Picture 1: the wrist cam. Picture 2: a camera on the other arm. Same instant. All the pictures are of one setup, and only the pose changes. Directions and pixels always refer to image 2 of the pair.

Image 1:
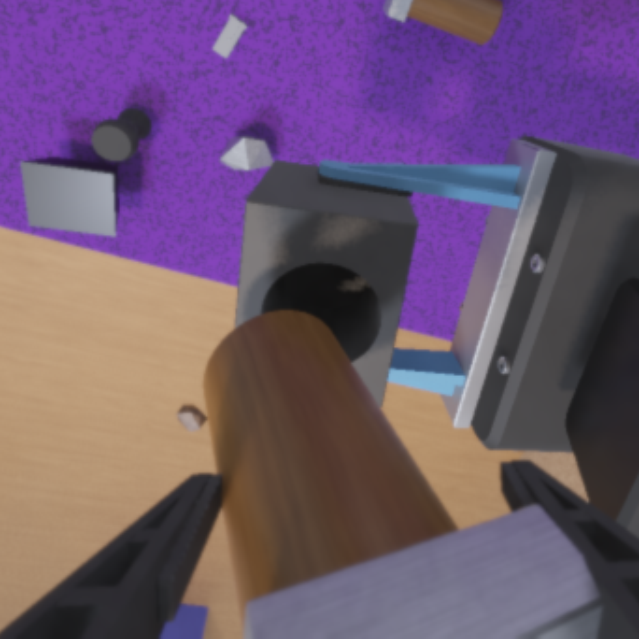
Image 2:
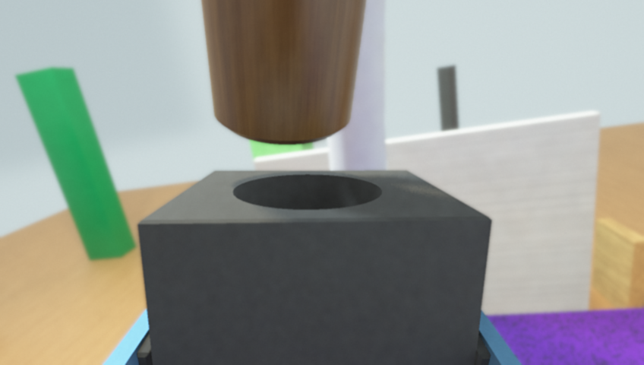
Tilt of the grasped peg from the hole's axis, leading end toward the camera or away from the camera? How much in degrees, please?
22° away
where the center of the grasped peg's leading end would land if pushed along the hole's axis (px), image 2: [284, 178]

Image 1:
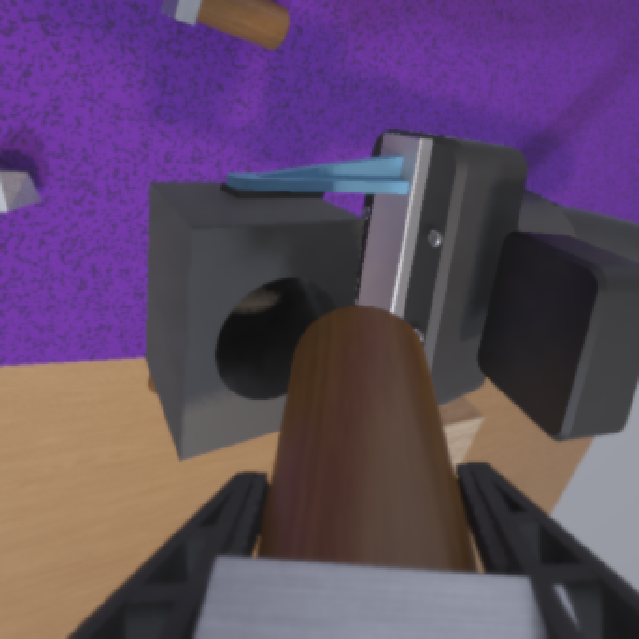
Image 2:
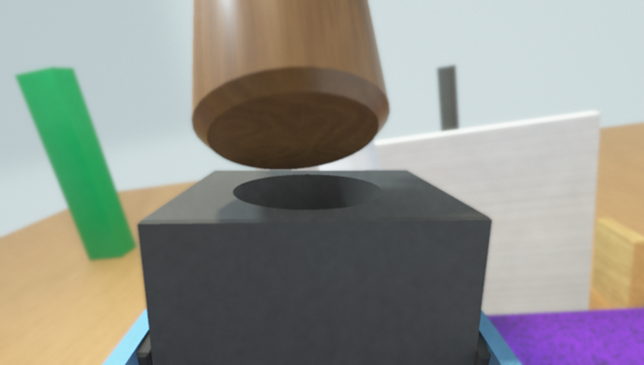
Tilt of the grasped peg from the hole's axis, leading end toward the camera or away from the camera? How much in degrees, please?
31° toward
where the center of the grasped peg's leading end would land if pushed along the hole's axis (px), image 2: [295, 209]

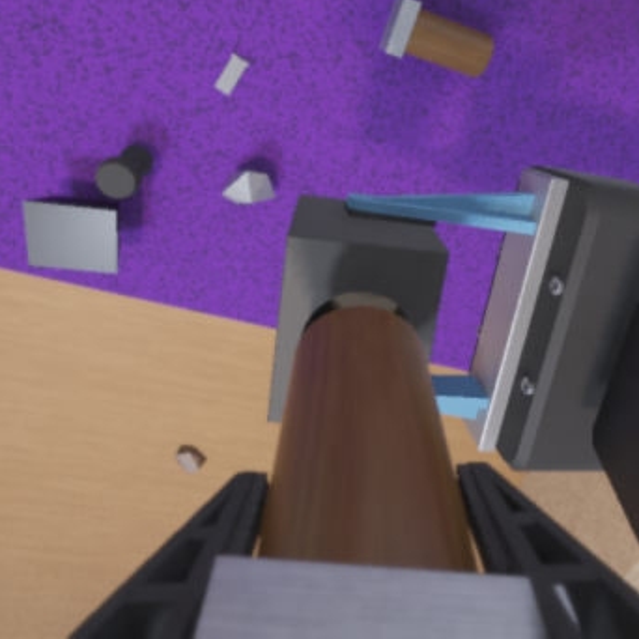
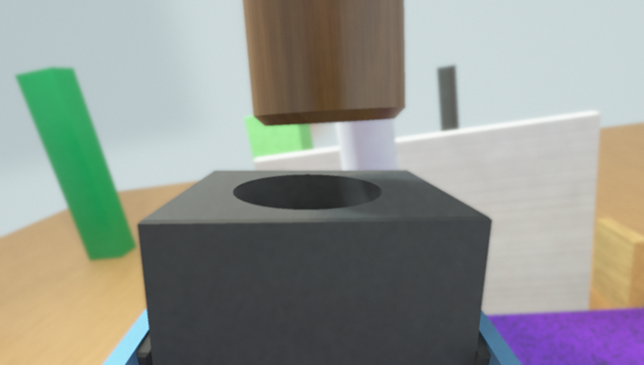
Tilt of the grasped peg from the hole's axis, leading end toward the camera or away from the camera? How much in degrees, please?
2° toward
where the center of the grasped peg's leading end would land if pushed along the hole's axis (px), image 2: [328, 187]
